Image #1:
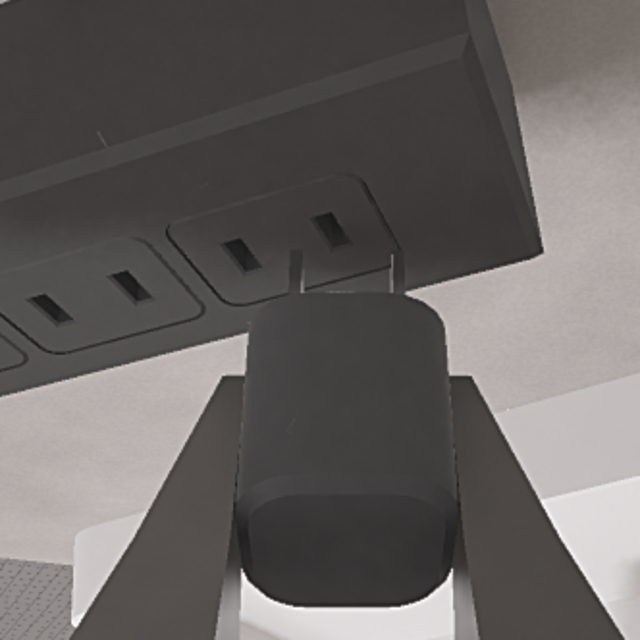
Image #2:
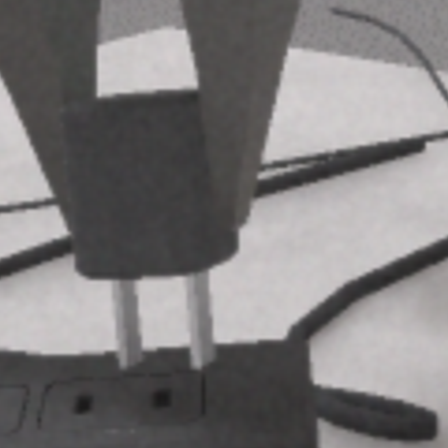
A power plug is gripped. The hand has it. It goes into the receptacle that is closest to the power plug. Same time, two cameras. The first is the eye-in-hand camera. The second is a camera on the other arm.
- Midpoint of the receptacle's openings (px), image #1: [287, 245]
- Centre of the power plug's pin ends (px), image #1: [346, 266]
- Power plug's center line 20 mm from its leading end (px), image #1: [346, 386]
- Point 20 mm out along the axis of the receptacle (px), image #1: [295, 376]
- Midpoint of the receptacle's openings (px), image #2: [122, 401]
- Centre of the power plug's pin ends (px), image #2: [167, 366]
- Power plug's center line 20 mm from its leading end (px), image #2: [156, 241]
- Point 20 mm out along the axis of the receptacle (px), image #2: [110, 284]
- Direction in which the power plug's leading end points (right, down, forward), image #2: [0.09, 0.96, 0.26]
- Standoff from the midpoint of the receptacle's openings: 5.6 mm
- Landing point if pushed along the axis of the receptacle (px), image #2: [170, 398]
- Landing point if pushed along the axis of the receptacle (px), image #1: [343, 230]

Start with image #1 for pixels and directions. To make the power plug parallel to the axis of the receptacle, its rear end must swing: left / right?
Right

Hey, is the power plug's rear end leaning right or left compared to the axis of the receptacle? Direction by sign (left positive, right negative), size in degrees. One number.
4

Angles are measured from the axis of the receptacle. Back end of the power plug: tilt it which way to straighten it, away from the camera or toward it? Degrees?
Away from the camera, 10°

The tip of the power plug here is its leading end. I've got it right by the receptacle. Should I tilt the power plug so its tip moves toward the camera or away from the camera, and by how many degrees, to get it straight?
Tip toward the camera, 10°

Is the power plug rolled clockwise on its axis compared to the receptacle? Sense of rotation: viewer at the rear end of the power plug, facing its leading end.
Yes

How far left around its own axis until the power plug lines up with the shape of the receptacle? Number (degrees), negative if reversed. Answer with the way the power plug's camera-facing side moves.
20

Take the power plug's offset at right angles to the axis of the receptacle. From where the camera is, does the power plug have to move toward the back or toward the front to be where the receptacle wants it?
back

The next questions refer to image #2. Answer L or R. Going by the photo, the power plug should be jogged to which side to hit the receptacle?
L

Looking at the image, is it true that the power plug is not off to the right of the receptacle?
No
